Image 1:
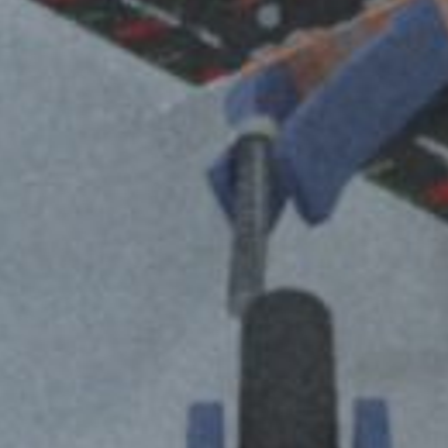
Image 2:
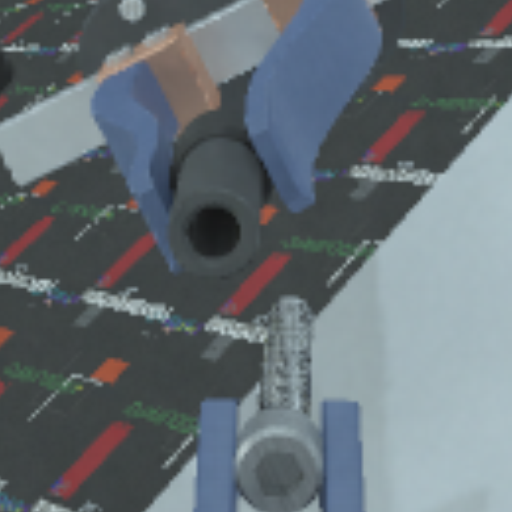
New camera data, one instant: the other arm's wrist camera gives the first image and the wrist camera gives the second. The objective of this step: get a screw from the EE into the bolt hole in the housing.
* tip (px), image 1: [244, 309]
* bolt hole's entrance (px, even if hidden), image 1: [286, 320]
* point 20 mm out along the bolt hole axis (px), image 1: [285, 208]
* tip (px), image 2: [290, 317]
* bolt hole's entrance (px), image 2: [213, 234]
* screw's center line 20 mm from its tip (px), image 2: [284, 395]
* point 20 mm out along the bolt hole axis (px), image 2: [205, 295]
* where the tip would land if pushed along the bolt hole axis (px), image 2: [289, 281]
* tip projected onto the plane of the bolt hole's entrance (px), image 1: [243, 378]

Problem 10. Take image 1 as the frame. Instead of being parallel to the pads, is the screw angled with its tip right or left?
left

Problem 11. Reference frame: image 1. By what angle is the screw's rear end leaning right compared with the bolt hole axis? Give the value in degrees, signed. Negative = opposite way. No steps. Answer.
+2

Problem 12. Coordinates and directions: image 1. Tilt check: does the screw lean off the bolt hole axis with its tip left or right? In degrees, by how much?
2° left

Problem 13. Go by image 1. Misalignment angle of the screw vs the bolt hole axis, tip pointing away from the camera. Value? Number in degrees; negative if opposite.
+1

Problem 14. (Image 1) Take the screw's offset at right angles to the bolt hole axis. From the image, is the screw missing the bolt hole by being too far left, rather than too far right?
Yes

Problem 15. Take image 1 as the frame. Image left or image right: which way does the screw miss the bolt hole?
Image left

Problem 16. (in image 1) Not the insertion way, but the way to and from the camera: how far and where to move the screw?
9.1 mm closer to the camera

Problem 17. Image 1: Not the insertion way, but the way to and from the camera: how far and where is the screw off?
9.1 mm too far from the camera
